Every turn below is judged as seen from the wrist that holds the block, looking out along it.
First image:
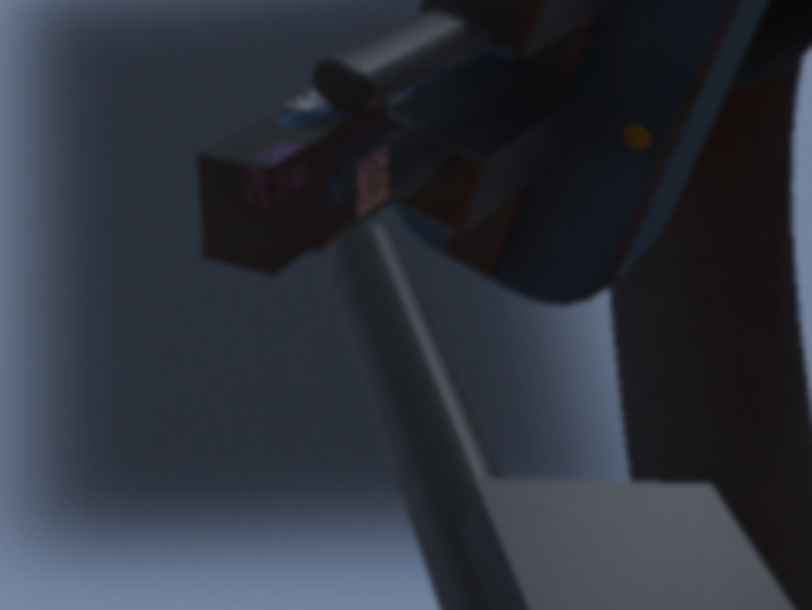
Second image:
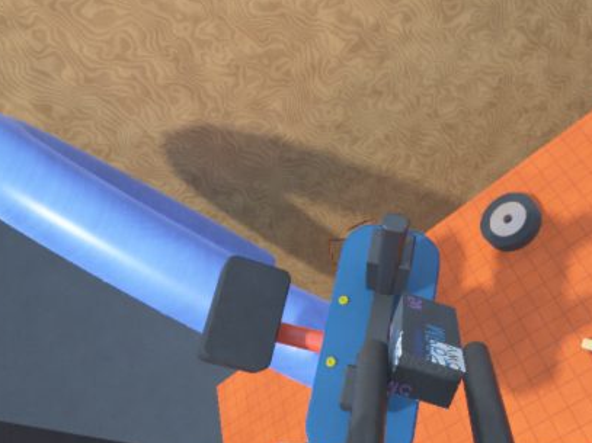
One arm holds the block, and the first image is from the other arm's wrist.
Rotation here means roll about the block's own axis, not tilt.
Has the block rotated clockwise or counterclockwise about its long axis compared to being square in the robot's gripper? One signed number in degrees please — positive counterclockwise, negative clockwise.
-18

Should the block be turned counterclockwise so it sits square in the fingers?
yes
